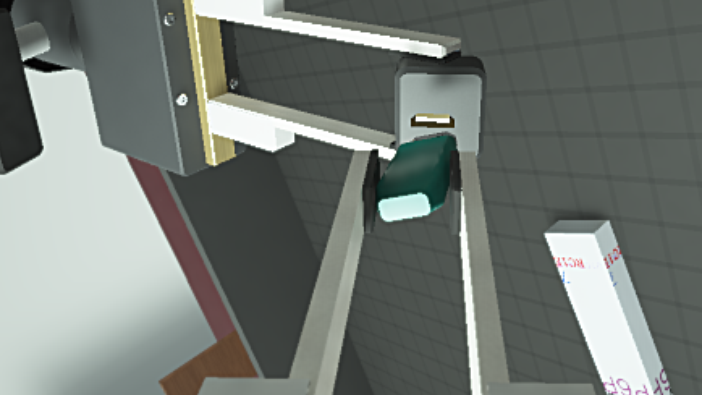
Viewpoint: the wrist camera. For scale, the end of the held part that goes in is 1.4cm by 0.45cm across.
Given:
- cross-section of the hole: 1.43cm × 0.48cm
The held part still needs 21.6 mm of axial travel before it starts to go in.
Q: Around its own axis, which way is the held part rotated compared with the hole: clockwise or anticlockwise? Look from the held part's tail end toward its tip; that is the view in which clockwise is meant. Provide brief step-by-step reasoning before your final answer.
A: Across its tip, its midline runs from (409, 145) to (455, 136)
Matched to the hole, that would run from (409, 139) to (456, 142)
So it's rolled about 15° anticlockwise
So: Anticlockwise

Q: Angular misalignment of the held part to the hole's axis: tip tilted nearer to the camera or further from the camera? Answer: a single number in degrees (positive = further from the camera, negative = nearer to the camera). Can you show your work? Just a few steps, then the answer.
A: Tip at (432, 141)
30 mm back along its center line: (416, 179)
If it were straight, that would be at (432, 187)
The difference has a component of 7.0 px nearer to the camera
At about 3.61 px/mm, that's 7.0 / 3.61 = 1.9 mm
Its tail end leans asin(1.9 / 30) = 4° that way, so its tip points further from the camera
So: 4

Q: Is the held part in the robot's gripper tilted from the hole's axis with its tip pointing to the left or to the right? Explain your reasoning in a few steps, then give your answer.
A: Tip at (432, 141)
30 mm back along its center line: (416, 179)
If it were straight, that would be at (432, 187)
The difference has a component of 16.1 px to the left
At about 4.02 px/mm, that's 16.1 / 4.02 = 4.0 mm
Its tail end leans asin(4.0 / 30) = 8° that way, so its tip points to the right
So: Right
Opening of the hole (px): (432, 120)
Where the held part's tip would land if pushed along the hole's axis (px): (432, 115)
